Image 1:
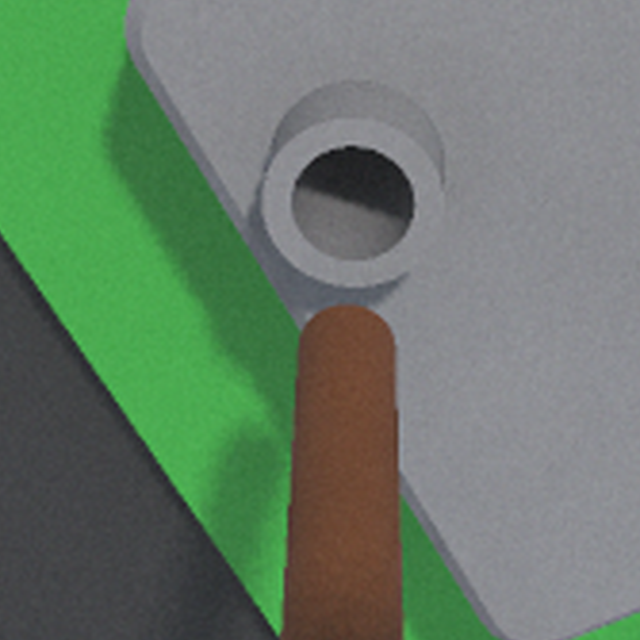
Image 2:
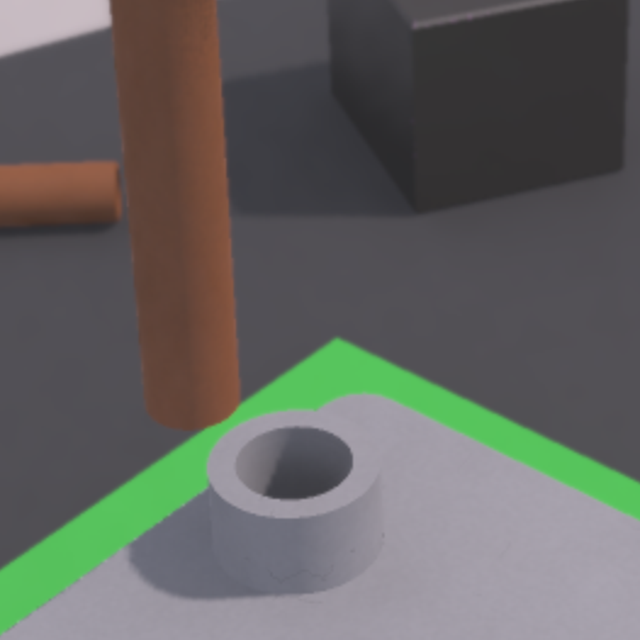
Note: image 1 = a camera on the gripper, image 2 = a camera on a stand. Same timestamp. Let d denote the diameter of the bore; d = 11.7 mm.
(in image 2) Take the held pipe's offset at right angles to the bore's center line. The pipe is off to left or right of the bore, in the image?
Left
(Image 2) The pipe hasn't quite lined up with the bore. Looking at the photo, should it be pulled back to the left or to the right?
It should be pulled back to the right.
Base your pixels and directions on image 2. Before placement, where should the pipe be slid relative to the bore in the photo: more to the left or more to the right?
It should be slid more to the right.
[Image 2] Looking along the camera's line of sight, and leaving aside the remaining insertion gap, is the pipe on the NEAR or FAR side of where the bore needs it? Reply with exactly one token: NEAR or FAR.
NEAR
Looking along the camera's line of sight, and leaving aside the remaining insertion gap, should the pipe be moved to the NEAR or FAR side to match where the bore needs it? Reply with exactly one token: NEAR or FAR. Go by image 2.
FAR
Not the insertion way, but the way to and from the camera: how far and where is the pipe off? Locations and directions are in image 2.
2 mm too close to the camera
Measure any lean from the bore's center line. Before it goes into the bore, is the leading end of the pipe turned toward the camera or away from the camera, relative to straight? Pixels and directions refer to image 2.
away
